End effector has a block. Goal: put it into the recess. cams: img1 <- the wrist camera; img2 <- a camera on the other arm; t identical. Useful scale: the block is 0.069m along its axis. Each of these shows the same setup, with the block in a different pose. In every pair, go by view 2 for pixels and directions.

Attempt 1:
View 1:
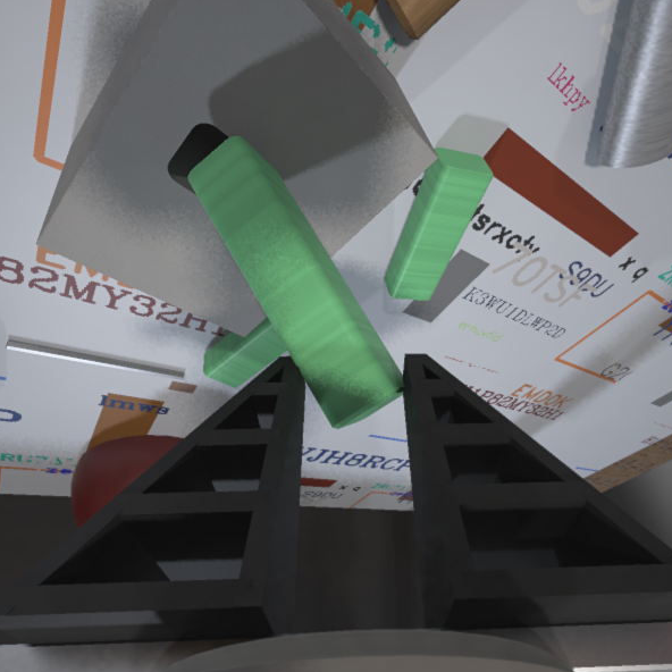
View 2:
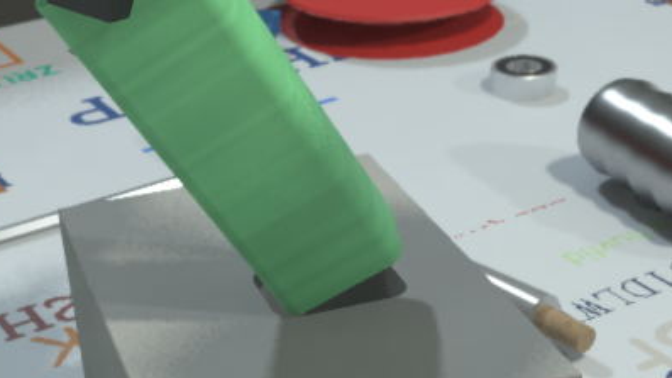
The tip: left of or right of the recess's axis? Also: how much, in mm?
Right, 2 mm
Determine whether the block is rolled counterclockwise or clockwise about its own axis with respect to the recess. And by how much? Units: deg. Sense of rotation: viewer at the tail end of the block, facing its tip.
Clockwise, 15°
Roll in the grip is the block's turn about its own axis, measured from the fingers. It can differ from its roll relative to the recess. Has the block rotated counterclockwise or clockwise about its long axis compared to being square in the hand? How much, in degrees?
Counterclockwise, 19°
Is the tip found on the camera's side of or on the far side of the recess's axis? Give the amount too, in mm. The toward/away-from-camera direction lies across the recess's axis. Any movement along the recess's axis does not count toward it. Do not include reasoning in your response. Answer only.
Camera's side, 5 mm
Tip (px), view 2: (342, 263)

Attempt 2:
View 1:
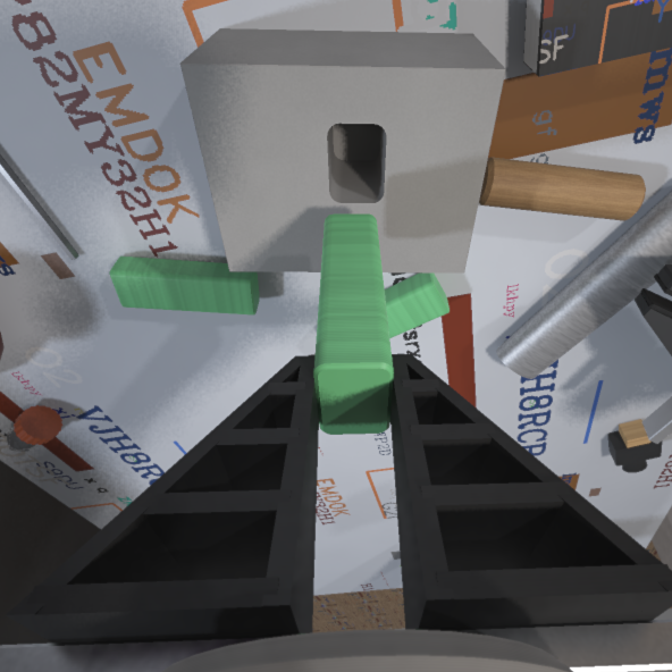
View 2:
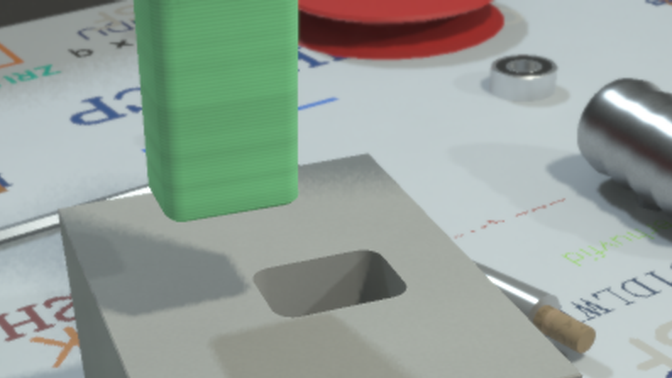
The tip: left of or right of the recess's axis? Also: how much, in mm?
Left, 18 mm
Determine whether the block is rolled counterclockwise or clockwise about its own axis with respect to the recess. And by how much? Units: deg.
Counterclockwise, 1°
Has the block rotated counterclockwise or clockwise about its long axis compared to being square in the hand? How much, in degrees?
0°
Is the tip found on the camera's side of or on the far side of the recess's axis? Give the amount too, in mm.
Camera's side, 3 mm
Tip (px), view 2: (222, 194)

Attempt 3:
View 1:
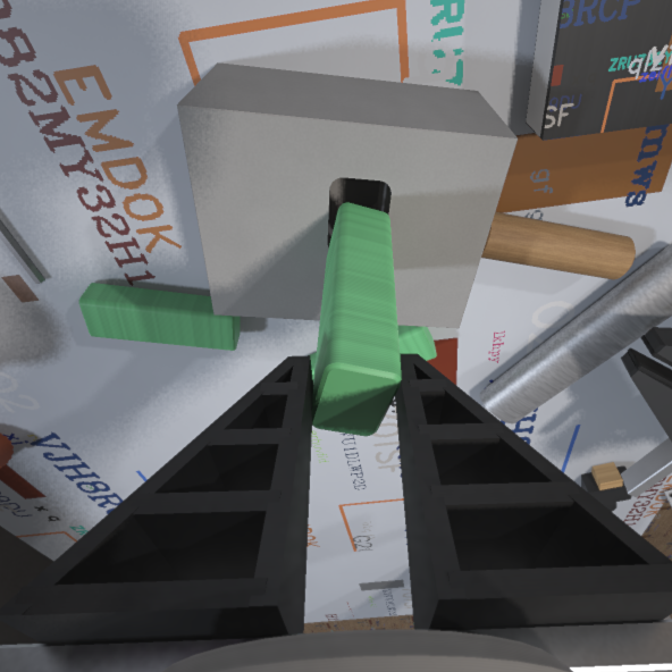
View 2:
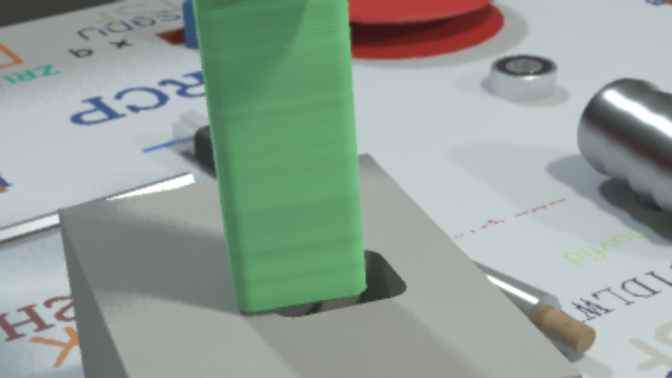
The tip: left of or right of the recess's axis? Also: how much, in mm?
Left, 6 mm
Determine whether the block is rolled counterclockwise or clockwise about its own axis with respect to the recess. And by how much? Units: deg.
Clockwise, 10°
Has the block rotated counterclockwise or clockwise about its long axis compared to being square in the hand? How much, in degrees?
Clockwise, 15°
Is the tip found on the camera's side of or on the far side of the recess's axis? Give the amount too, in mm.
Camera's side, 2 mm
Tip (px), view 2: (297, 285)

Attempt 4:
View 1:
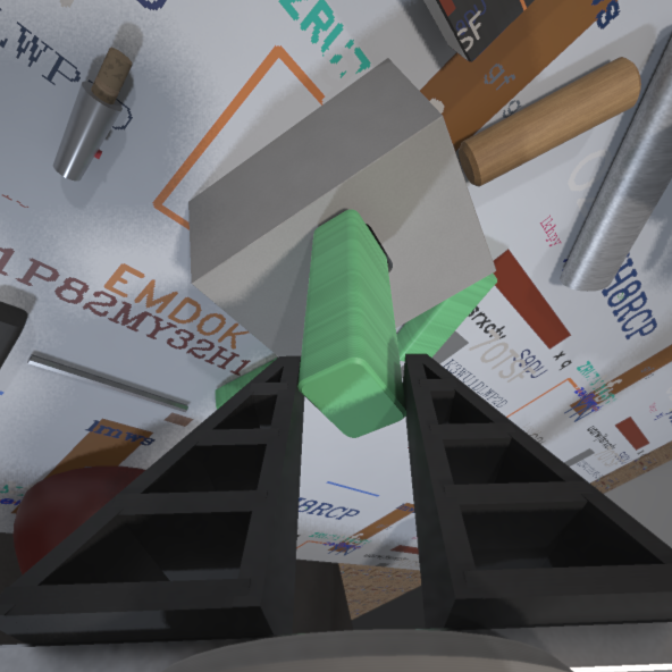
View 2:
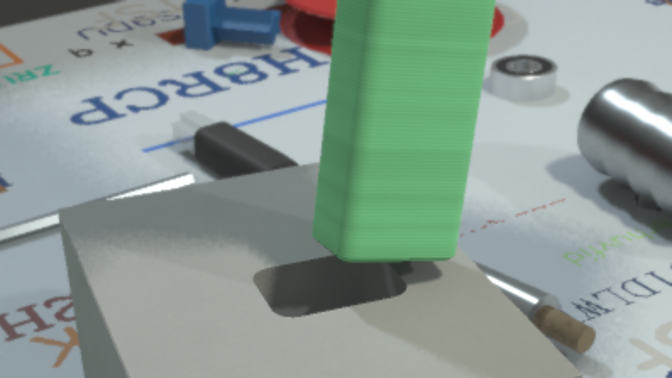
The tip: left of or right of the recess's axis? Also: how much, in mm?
Right, 10 mm
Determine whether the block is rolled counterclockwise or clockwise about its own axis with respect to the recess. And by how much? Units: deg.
Counterclockwise, 2°
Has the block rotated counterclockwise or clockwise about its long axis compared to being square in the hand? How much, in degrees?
Counterclockwise, 31°
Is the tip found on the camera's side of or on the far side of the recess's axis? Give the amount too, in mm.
Far side, 3 mm
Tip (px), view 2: (382, 249)

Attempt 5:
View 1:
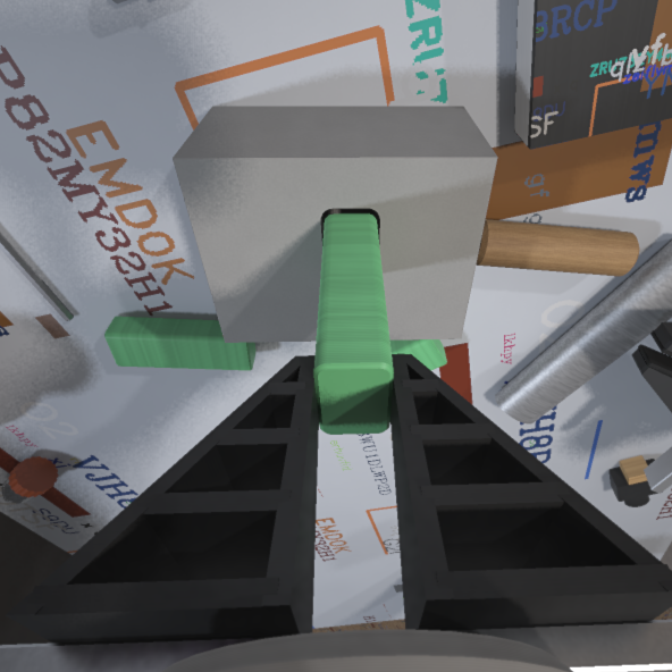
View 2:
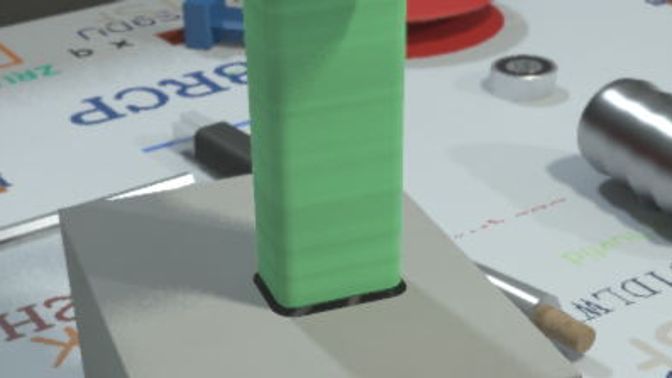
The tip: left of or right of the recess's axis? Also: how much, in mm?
0 mm
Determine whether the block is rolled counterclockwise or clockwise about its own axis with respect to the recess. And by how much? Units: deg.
0°
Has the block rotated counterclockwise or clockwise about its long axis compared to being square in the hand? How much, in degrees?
0°
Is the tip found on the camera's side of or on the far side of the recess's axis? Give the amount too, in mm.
0 mm
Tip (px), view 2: (328, 279)

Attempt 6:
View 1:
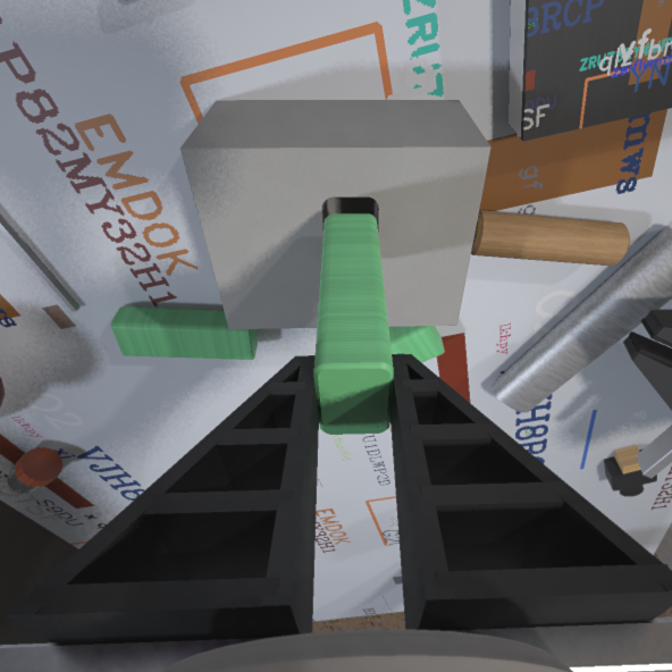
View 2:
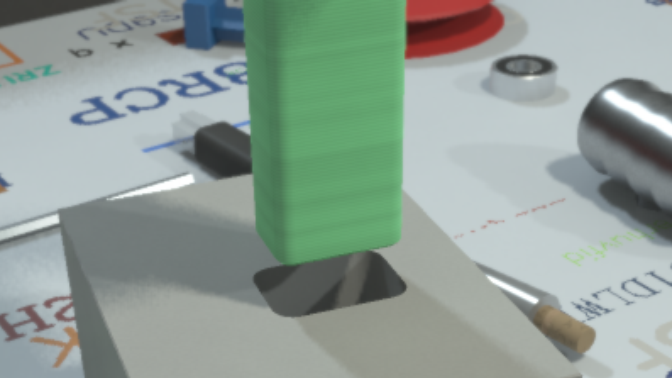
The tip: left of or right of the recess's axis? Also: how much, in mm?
0 mm
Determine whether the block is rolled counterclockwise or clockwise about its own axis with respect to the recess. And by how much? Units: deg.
0°
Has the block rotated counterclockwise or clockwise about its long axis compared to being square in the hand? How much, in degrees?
0°
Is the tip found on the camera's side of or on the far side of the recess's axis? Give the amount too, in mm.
0 mm
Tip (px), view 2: (328, 237)
